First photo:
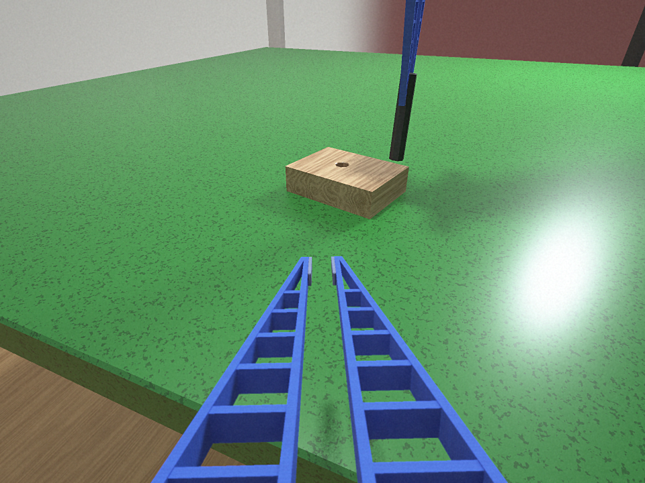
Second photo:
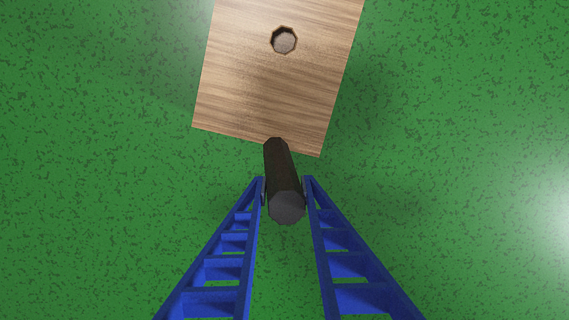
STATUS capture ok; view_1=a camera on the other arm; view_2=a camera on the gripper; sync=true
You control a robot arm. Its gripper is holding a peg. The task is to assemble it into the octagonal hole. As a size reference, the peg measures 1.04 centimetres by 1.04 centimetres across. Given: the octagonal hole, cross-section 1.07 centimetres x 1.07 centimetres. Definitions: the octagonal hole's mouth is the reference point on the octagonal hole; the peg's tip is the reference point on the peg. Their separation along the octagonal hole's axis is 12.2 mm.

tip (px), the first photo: x=396, y=159
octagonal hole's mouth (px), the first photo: x=342, y=164
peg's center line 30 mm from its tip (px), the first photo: x=402, y=118
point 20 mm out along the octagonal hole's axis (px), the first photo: x=343, y=140
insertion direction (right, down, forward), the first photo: [-0.01, 0.84, 0.54]
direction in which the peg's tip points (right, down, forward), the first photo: [-0.05, 0.87, 0.49]
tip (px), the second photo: x=275, y=148
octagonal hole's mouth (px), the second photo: x=283, y=40
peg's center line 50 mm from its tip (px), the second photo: x=284, y=194
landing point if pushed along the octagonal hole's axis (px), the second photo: x=275, y=142
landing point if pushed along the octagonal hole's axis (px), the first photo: x=394, y=174
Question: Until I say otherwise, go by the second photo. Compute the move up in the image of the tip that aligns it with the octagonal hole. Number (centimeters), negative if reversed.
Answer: +4.43
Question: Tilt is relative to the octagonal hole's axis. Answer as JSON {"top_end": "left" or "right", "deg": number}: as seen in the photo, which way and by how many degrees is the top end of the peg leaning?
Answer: {"top_end": "right", "deg": 4}
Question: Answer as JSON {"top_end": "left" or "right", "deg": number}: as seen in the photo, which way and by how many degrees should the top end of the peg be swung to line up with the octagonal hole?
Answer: {"top_end": "left", "deg": 4}
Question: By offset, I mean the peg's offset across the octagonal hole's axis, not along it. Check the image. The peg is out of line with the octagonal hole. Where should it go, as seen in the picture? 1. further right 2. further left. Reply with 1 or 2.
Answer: 1
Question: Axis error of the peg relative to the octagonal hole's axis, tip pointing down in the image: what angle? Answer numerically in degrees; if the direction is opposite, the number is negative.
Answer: -1
